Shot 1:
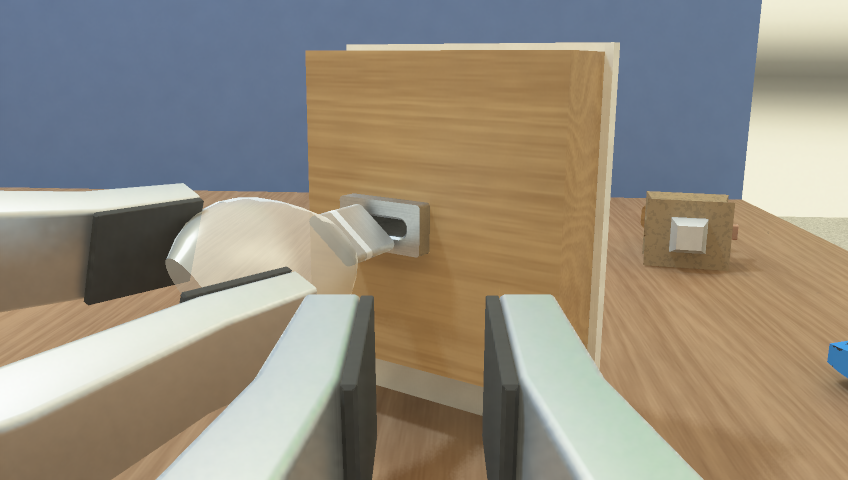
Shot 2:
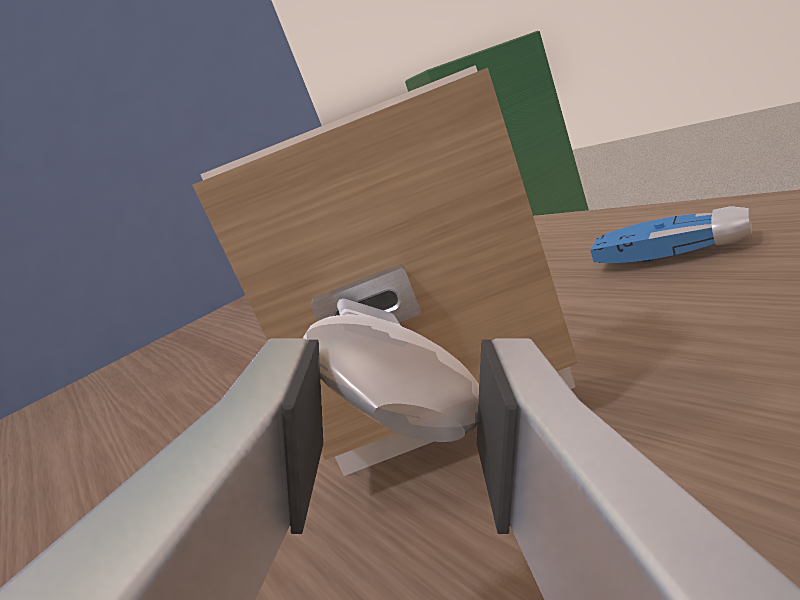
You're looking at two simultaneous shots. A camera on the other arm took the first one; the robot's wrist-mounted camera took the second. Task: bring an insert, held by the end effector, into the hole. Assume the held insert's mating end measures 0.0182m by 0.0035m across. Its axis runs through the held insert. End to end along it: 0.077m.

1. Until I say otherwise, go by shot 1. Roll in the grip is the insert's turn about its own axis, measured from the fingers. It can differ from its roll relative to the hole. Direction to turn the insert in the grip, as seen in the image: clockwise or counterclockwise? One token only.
counterclockwise

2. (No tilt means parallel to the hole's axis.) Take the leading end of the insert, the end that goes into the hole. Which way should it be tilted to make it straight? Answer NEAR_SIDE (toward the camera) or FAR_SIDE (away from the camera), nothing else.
NEAR_SIDE

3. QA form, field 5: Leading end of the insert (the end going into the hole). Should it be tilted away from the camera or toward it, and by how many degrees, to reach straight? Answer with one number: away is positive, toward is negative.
-5°

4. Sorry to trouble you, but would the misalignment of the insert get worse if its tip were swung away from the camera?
Yes

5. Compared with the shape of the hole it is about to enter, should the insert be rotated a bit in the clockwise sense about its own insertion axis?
No

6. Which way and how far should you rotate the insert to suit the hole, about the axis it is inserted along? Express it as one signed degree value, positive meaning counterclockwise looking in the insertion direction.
+41°

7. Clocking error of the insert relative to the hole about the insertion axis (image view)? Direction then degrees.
CW 41 deg

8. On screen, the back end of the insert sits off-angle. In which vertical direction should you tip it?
Up

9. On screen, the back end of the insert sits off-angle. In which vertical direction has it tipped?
Down
